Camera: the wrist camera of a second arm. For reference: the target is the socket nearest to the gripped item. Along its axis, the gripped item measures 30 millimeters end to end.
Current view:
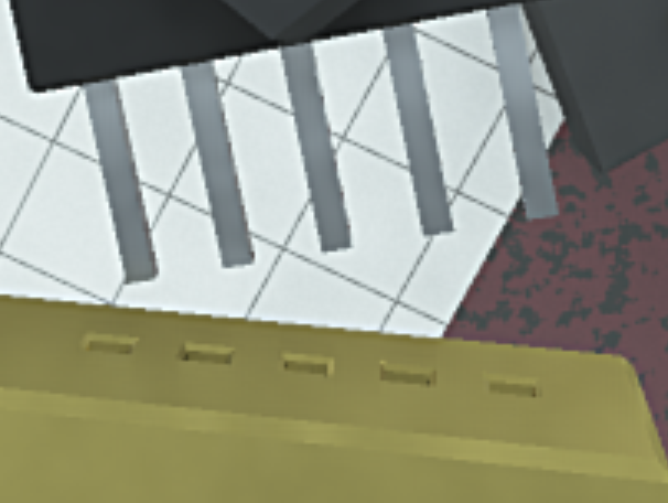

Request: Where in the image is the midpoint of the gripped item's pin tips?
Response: (337,246)
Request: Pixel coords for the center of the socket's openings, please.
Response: (306,363)
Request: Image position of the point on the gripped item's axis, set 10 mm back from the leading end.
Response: (298,55)
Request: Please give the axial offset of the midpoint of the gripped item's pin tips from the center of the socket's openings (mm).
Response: 5.9 mm
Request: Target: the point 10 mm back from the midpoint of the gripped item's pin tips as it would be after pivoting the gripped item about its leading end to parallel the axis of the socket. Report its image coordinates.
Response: (350,52)
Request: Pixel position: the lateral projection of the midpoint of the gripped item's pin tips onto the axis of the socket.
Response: (313,250)
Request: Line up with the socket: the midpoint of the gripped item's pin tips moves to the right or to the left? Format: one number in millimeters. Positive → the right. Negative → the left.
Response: -1.2
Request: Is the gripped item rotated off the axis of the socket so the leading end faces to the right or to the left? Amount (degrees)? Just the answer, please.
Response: right, 15°
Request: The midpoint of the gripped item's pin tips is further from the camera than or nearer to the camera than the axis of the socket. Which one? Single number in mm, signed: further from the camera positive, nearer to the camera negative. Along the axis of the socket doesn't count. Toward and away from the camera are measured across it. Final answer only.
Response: 1.1
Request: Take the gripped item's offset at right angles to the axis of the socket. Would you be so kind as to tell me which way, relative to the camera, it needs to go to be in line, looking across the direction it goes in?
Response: Toward the camera
